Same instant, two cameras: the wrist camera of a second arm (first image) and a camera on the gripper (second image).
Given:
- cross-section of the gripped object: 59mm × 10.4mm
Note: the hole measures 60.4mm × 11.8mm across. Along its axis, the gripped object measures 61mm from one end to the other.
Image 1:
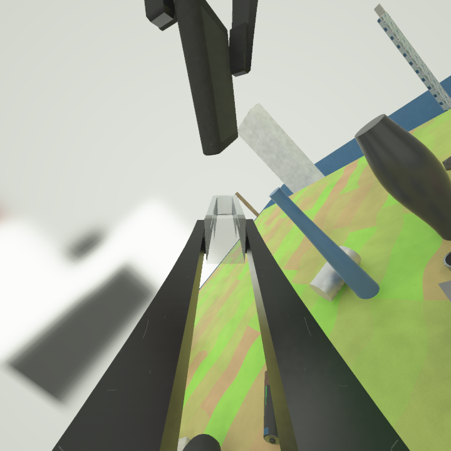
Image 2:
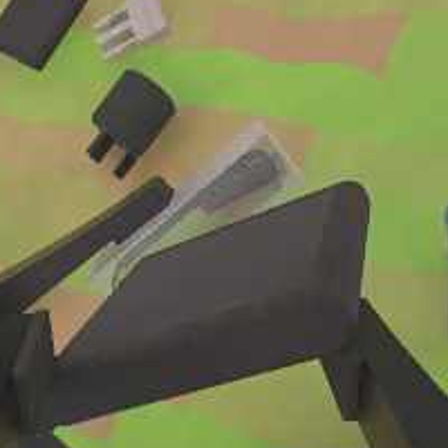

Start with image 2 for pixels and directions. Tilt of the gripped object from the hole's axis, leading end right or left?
Right
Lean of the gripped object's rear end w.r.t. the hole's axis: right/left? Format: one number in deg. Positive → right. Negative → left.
-15
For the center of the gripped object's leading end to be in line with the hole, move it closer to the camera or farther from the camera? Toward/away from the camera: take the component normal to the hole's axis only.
Farther
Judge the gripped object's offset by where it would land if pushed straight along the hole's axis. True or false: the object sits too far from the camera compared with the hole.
False
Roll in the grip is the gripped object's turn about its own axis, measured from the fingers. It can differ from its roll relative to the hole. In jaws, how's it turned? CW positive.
-24°
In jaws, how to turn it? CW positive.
+24°
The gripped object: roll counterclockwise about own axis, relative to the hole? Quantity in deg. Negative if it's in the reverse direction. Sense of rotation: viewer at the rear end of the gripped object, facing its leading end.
-15
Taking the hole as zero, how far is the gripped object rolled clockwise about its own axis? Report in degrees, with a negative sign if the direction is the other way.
+15
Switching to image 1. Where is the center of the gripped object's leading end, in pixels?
(223, 145)
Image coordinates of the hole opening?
(224, 203)
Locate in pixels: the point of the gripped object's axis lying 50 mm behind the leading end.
(209, 43)
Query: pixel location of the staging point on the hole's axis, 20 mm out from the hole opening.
(224, 170)
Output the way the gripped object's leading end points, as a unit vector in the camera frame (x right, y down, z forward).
[0.14, 0.85, 0.51]
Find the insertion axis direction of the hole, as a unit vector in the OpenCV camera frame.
[0.02, 0.95, 0.30]
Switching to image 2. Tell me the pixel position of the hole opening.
(194, 235)
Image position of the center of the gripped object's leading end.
(246, 239)
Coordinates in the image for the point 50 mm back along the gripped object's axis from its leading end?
(191, 339)
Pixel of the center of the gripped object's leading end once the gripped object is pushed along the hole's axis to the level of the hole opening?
(237, 200)
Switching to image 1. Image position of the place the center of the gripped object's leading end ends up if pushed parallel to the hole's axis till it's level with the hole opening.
(224, 198)
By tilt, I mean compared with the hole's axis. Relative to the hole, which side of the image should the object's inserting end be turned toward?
Left
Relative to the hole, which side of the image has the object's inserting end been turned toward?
Right
